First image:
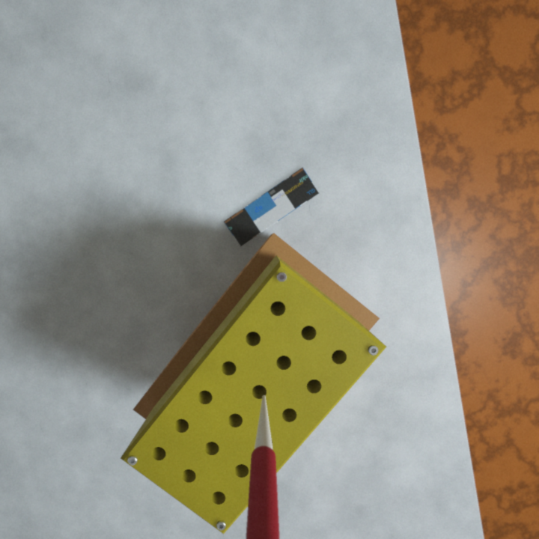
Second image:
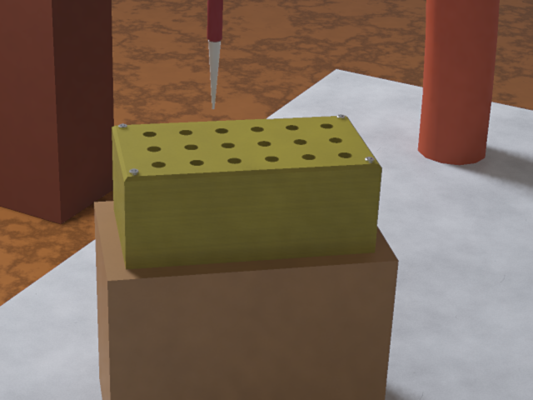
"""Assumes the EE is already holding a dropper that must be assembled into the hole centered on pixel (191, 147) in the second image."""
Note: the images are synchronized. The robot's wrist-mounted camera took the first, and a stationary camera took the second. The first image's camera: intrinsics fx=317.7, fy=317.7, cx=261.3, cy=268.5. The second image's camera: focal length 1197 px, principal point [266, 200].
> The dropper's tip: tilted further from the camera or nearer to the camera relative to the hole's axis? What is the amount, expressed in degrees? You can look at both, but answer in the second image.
0.0°
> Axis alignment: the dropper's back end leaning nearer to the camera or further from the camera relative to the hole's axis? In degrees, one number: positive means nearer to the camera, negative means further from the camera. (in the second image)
0.0
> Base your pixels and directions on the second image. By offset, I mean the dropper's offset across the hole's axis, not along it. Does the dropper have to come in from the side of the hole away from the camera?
No
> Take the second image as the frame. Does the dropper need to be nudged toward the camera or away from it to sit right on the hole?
Away from it
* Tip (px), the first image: [263, 396]
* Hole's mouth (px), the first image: [283, 362]
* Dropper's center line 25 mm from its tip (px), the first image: [263, 431]
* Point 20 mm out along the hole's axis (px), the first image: [286, 380]
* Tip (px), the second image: [213, 108]
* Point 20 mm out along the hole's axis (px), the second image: [191, 112]
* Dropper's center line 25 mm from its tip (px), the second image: [214, 63]
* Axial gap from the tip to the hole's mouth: 23.0 mm
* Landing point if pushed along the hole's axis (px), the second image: [212, 149]
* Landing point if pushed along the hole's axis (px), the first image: [264, 373]
